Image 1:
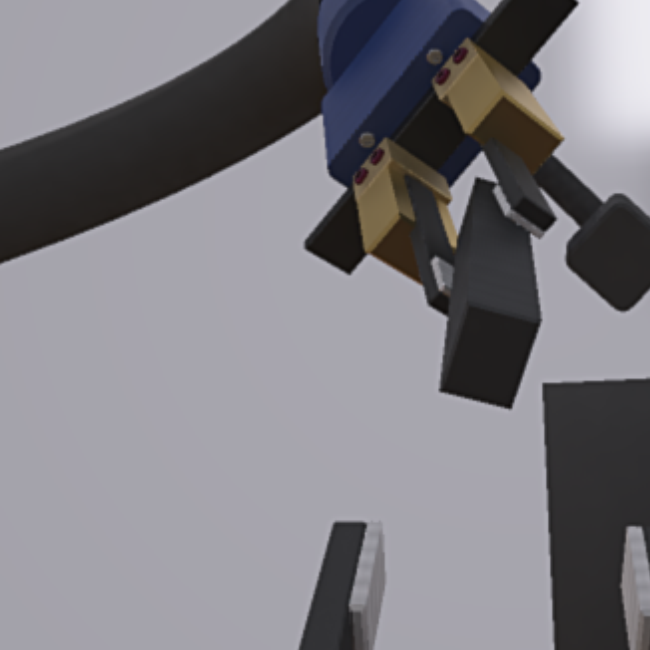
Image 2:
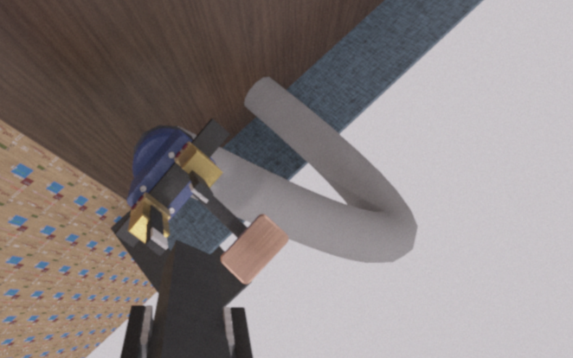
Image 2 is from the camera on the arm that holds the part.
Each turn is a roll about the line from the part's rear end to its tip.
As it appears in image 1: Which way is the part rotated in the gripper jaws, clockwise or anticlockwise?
anticlockwise
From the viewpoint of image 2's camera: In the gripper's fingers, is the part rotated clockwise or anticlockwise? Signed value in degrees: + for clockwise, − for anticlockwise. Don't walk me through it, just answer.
+23
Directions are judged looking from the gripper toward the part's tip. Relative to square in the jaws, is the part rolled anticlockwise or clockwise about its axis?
clockwise
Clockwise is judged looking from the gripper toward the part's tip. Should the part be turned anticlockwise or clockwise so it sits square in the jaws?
anticlockwise
